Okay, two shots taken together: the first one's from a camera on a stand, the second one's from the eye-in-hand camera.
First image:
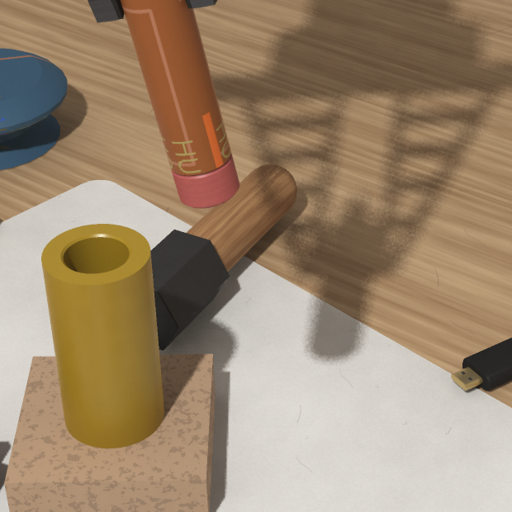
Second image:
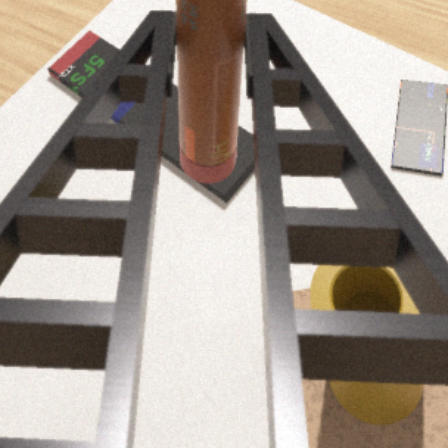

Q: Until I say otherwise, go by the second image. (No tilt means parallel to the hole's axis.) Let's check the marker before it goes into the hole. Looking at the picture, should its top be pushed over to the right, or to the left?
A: Left

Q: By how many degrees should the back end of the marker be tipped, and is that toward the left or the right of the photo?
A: 11°, toward the left.
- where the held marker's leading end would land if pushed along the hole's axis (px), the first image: (216,311)
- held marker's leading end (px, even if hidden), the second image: (207,159)

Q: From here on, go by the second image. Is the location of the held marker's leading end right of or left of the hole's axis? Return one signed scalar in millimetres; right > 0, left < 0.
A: -32

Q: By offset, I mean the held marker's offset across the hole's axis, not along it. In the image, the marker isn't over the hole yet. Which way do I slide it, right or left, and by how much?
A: Right, 32 mm
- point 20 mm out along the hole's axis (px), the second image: (362,263)
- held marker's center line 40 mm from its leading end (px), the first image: (167,43)
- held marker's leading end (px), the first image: (210,194)
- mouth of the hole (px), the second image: (365,296)
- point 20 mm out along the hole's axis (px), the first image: (88,190)
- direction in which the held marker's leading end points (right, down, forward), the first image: [0.20, 0.80, 0.57]

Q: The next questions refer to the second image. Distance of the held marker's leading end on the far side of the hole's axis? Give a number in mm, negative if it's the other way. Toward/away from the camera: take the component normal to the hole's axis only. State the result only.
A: 29

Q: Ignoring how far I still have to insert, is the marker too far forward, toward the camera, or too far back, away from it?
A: It's too far back.
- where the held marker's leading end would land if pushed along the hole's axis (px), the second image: (230,221)

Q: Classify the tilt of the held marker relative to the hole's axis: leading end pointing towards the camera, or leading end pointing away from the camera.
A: away
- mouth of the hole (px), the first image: (96,253)

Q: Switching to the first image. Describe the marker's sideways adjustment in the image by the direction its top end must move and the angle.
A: Right, 11°

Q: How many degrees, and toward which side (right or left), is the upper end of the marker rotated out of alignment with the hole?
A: 11° to the left
